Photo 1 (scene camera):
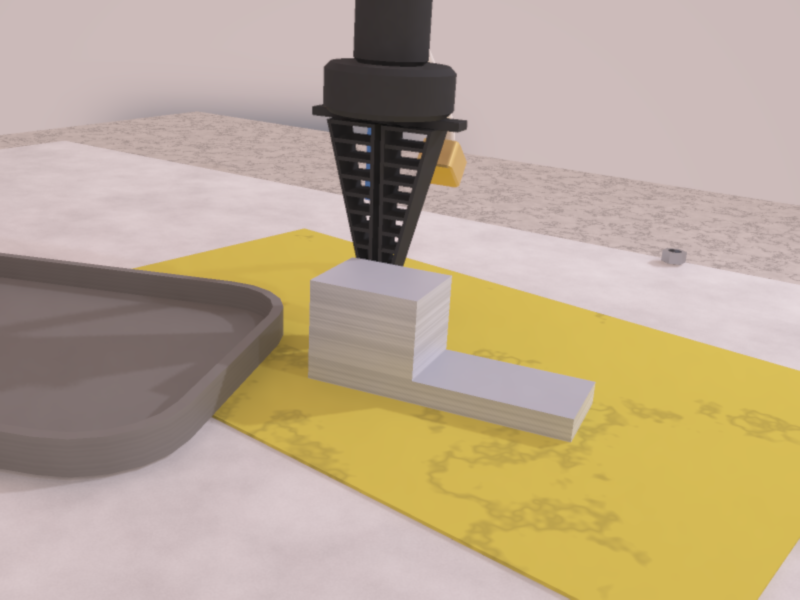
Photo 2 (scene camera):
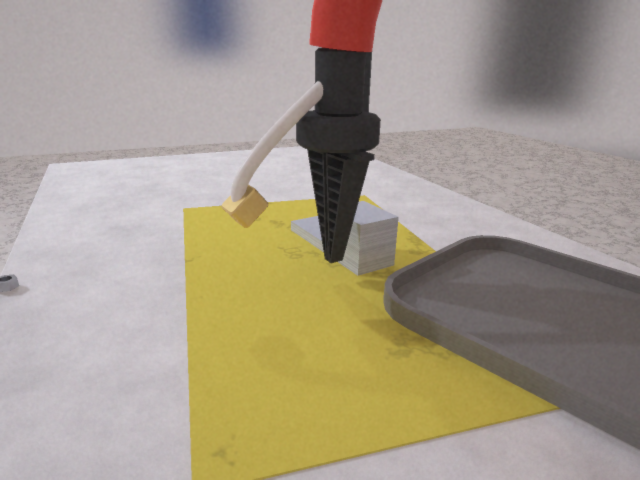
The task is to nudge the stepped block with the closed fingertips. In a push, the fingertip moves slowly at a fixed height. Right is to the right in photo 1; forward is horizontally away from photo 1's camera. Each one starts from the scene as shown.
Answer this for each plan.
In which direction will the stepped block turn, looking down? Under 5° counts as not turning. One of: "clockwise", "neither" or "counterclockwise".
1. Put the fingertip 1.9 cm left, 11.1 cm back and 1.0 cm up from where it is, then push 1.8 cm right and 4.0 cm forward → clockwise
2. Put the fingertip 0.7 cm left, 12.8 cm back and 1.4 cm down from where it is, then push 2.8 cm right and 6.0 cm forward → neither
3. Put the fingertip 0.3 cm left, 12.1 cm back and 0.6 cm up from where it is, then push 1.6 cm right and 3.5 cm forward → neither
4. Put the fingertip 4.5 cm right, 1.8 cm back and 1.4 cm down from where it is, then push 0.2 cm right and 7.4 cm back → clockwise
